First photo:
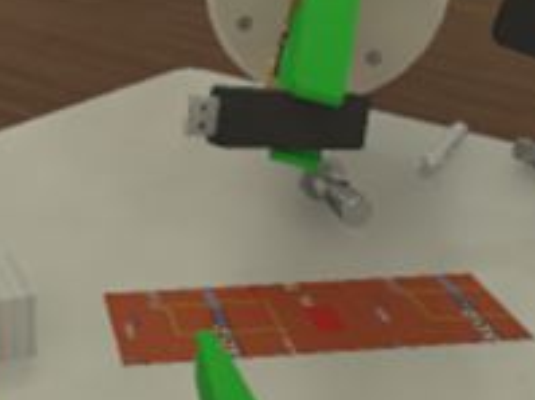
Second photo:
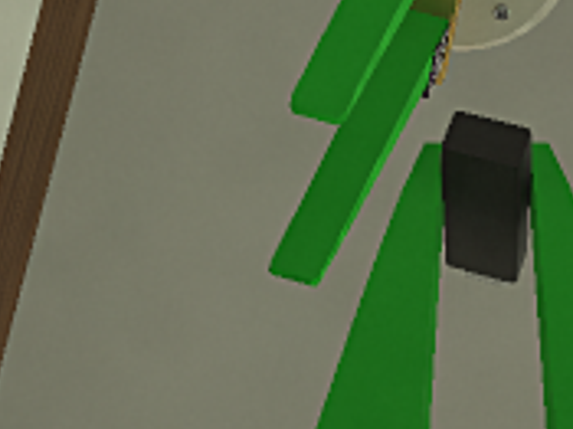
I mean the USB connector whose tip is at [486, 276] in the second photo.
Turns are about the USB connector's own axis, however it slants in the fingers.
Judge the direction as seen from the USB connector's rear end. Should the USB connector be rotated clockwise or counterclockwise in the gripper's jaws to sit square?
Counterclockwise
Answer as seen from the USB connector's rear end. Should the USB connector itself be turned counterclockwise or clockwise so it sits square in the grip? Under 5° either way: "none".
Counterclockwise
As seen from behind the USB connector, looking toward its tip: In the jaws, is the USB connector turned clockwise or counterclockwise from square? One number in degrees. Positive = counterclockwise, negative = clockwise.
-17
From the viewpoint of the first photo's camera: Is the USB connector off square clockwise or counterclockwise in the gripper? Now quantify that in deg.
Counterclockwise, 17°
